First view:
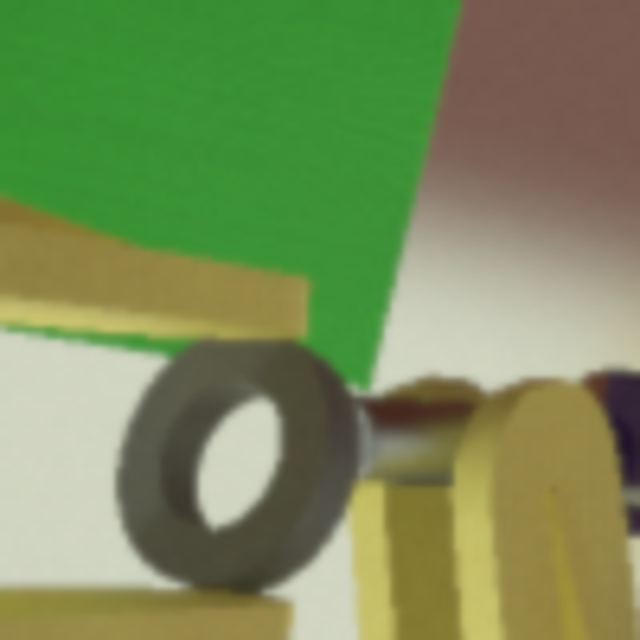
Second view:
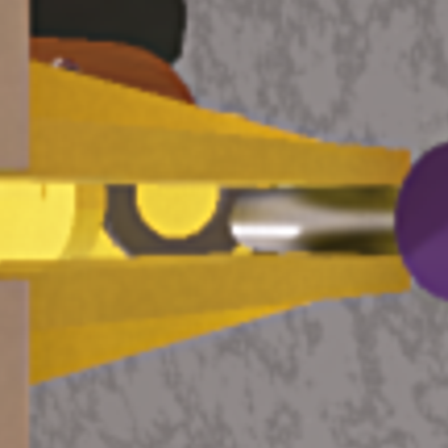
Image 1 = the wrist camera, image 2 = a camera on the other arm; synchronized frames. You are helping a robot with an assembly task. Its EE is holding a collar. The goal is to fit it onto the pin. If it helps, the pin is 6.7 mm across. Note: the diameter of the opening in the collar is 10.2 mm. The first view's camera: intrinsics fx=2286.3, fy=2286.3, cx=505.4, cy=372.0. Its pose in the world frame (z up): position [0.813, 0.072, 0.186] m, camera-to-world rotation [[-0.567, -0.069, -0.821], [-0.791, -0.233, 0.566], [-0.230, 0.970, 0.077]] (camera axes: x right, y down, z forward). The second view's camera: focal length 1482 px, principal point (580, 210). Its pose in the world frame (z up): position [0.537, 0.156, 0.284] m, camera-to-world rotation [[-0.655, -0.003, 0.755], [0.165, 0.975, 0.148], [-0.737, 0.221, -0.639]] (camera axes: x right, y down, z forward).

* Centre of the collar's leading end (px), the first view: (256, 469)
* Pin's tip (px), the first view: (340, 437)
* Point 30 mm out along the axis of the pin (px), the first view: (37, 420)
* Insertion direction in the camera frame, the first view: [0.57, 0.06, 0.82]
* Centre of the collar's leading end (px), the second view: (181, 193)
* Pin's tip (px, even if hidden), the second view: (255, 219)
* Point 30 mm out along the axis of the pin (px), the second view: (135, 217)
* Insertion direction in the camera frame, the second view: [0.66, 0.00, -0.75]
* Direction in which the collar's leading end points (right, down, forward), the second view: [0.47, 0.02, -0.89]
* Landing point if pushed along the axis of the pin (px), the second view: (234, 192)
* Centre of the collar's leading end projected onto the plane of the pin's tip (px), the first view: (369, 473)

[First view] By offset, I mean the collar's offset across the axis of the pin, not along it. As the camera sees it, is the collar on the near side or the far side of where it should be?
the near side

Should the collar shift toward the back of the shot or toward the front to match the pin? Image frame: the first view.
Toward the back

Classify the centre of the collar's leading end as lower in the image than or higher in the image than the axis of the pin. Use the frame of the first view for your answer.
Lower

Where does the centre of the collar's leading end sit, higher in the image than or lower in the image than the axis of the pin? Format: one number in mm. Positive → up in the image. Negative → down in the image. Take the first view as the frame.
-2.5

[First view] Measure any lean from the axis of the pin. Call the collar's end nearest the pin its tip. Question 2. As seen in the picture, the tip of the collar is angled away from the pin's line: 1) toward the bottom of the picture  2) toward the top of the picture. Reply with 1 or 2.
1

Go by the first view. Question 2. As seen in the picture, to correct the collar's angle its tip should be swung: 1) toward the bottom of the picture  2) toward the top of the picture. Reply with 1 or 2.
2
